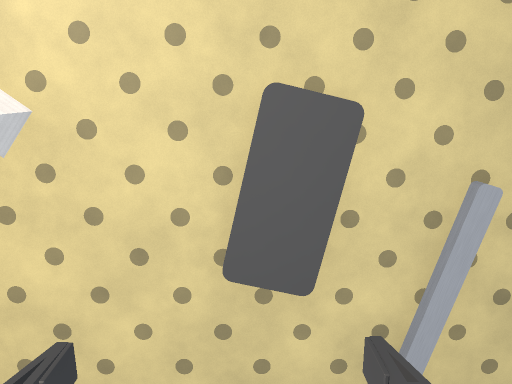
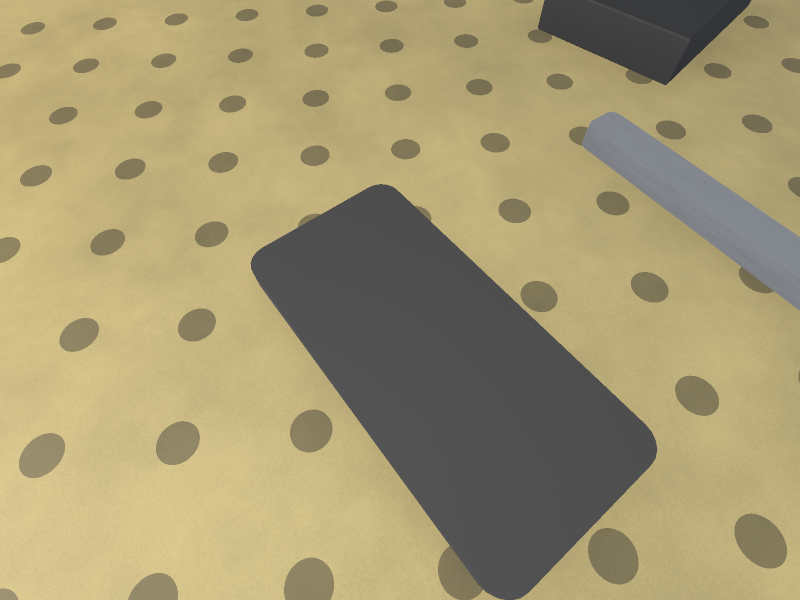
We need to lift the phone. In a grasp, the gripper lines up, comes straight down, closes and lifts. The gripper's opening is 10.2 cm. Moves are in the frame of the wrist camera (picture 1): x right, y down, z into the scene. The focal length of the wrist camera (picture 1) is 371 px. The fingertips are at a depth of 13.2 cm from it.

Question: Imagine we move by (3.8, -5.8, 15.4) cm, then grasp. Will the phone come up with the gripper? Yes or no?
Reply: Yes

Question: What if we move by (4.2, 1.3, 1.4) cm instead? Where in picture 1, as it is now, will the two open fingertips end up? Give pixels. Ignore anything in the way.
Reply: (201, 375) and (459, 370)
